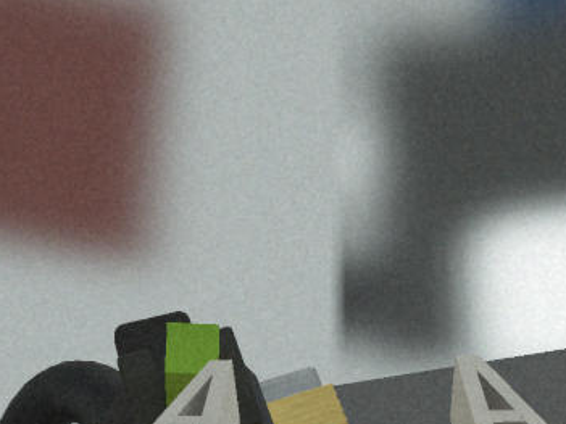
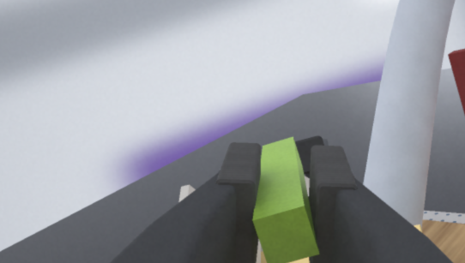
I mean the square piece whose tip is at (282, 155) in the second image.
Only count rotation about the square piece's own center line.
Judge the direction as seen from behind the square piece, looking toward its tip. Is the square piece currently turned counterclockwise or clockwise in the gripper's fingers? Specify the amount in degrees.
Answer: 19° counterclockwise
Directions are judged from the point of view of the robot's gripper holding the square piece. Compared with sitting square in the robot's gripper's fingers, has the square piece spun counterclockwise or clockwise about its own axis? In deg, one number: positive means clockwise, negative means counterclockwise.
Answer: -19
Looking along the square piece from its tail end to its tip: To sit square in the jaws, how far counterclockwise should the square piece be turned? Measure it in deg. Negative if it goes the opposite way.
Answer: -19
